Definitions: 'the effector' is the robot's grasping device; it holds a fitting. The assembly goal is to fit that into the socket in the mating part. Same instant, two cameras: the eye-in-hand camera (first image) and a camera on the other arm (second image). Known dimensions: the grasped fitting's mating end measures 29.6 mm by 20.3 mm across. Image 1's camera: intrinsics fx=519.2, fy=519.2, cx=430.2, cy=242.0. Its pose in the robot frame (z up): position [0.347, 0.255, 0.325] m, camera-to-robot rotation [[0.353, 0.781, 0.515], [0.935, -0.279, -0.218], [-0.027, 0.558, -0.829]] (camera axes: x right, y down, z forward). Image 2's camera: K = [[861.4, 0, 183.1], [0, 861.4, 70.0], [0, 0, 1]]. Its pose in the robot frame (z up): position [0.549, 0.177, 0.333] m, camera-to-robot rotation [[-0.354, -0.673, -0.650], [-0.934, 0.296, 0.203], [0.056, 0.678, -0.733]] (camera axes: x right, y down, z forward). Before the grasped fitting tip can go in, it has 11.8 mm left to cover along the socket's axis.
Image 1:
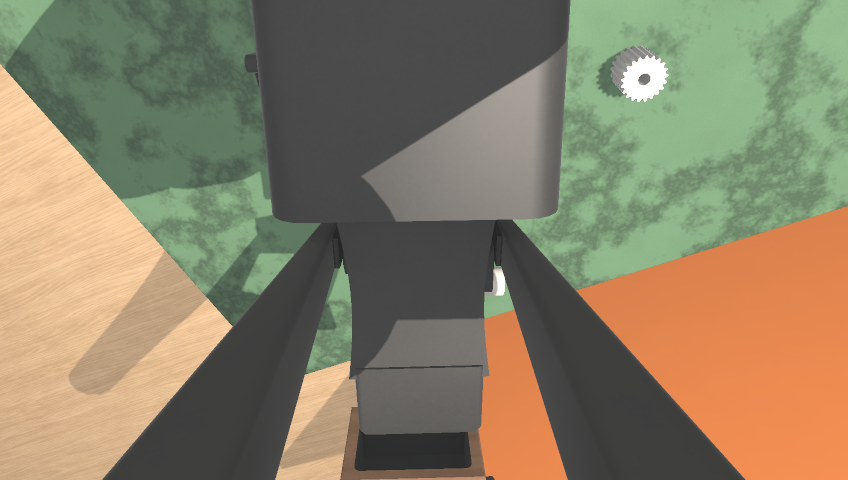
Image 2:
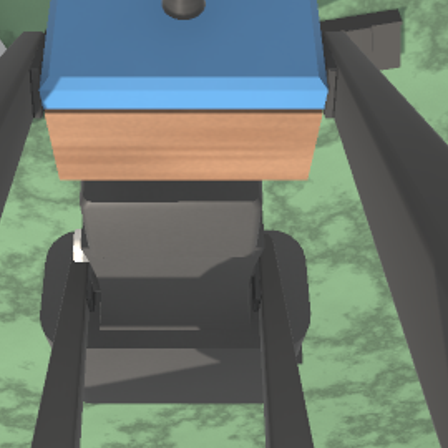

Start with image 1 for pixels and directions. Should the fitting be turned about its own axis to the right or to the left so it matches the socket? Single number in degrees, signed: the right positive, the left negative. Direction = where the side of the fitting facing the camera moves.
0
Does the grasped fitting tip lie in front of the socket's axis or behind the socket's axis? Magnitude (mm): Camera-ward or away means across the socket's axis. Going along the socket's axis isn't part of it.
0.7 mm in front
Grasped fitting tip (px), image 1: (420, 405)
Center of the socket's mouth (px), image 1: (413, 438)
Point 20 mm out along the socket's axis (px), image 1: (411, 378)
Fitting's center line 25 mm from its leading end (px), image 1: (418, 323)
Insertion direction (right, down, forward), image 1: [0.00, 0.91, 0.40]
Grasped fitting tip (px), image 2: (171, 150)
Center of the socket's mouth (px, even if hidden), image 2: (183, 106)
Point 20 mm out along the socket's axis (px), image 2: (183, 171)
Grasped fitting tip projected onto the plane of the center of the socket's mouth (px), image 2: (170, 109)
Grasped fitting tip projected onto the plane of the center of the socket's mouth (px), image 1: (420, 440)
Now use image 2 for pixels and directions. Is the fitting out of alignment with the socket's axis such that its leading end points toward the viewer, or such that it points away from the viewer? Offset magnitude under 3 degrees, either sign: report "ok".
ok
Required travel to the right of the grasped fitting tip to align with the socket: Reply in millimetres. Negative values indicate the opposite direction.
2.0
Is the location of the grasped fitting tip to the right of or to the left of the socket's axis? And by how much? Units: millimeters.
2.0 mm left
